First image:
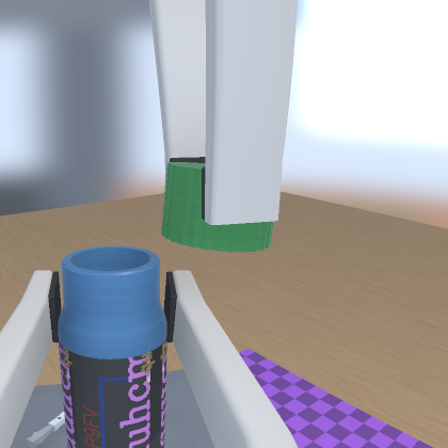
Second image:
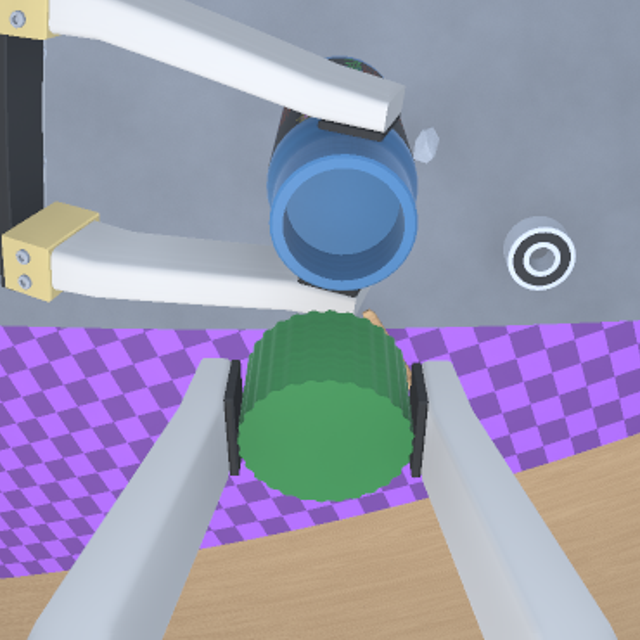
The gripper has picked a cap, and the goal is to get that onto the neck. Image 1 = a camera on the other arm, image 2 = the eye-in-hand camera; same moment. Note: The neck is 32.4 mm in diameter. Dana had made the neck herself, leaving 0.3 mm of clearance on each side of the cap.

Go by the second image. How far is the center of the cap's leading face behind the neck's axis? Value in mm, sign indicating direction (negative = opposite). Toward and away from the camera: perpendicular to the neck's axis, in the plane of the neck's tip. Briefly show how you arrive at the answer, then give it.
The second image: leading end at x=326, y=374, neck at x=343, y=226
The first image: leading end at x=215, y=237, neck at x=110, y=258
Let g be the gap along the axis, d the offset away from the second image's camera, and s the offset to the right in the second image
s ≈ -4.1 mm
In the second image it looks 34.0 mm out along the axis: 0.4 g + 0.92 d + 0.03 s = 34.0
In the first image it looks 5.4 mm out along the axis: 0.96 g + 0.03 d + 0.28 s = 5.4
Solving: g = 5.7 mm, d = 34.6 mm
So: 34.6
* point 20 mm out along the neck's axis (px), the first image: x=108, y=198
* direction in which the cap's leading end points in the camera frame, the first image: [-0.07, 0.99, 0.13]
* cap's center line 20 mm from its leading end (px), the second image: x=325, y=435
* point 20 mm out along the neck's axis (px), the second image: x=345, y=267
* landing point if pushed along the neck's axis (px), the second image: x=326, y=360
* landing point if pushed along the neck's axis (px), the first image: x=215, y=254
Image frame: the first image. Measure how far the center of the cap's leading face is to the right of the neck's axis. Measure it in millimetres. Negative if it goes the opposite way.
34.7
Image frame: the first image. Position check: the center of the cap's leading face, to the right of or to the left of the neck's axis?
right
